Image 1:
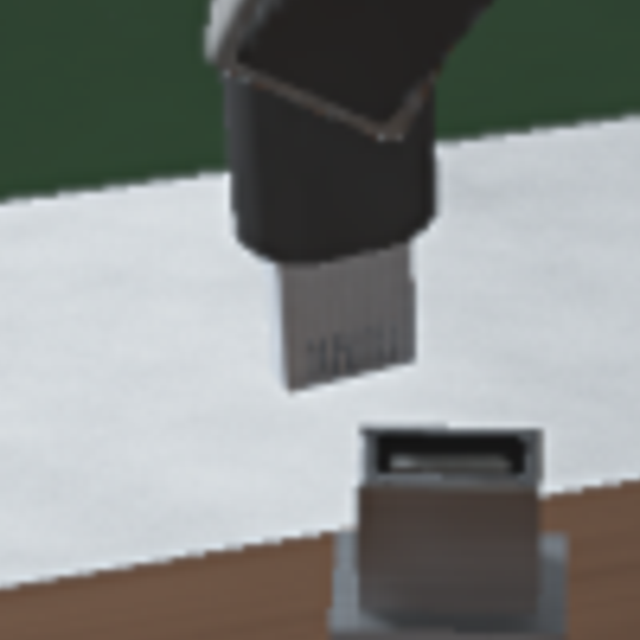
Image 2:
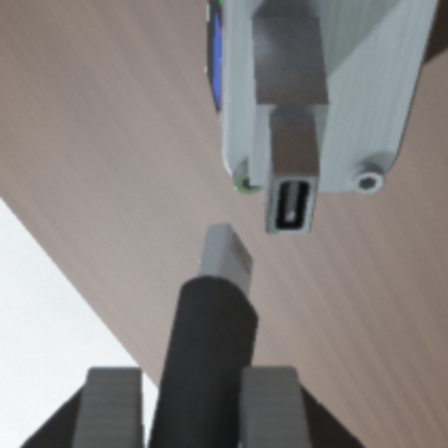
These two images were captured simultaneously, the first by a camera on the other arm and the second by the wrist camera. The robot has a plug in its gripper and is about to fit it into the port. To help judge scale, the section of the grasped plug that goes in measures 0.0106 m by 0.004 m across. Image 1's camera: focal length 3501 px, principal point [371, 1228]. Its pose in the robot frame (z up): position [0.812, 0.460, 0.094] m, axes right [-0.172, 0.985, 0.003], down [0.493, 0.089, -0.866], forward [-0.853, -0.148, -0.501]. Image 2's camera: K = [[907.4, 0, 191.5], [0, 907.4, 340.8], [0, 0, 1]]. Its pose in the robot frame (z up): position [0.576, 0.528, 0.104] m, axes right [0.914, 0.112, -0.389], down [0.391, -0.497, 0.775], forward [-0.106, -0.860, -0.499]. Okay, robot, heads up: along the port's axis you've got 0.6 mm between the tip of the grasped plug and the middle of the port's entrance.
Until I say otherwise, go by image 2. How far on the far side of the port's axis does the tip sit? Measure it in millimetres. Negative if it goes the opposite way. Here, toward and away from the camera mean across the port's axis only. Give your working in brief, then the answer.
Image 2: tip at [231, 243], port at [292, 206]
Image 1: tip at [343, 367], port at [449, 455]
Let g be the gap along the axis, d the offset away from image 2's camera, and s the offset to the right in image 2
s ≈ -9.5 mm
In image 2 it looks 4.9 mm out along the axis: 0.76 g + 0.65 d + 0.03 s = 4.9
In image 1 it looks -7.8 mm across the axis (right is positive): -1.0 d + 0.06 s = -7.8
Solving: g = 0.6 mm, d = 7.2 mm
So: 7.2
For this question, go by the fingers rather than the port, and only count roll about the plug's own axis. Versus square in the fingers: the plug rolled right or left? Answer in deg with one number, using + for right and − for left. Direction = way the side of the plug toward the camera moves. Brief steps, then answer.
Across its tip, its midline runs from [219, 245] to [243, 242]
Square in the fingers, that would run from [218, 242] to [244, 245]
So it's rolled about 26° left
So: -26
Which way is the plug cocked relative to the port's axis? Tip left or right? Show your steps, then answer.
Tip at [231, 243]
30 mm back along its center line: [199, 414]
If it were straight, that would be at [236, 414]
The difference has a component of 37.1 px left
At about 7.22 px/mm, that's 37.1 / 7.22 = 5.1 mm
Its tail end leans asin(5.1 / 30) = 10° that way, so its tip points right
So: Right
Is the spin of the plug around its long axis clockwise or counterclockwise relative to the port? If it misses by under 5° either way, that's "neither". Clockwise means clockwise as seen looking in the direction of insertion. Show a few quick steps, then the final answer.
Across its tip, its midline runs from [219, 245] to [243, 242]
Matched to the port, that would run from [218, 242] to [244, 245]
So it's rolled about 26° counterclockwise
So: Counterclockwise
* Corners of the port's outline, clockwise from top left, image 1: [375, 433], [526, 436], [525, 477], [372, 474]
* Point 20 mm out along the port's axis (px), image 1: [450, 224]
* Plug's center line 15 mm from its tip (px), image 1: [333, 176]
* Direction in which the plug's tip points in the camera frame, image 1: [0.04, 0.73, 0.68]
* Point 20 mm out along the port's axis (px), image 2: [300, 317]
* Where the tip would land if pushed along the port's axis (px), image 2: [231, 240]
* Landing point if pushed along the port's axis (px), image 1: [344, 374]
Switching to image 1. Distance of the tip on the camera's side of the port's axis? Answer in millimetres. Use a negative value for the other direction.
-9.1
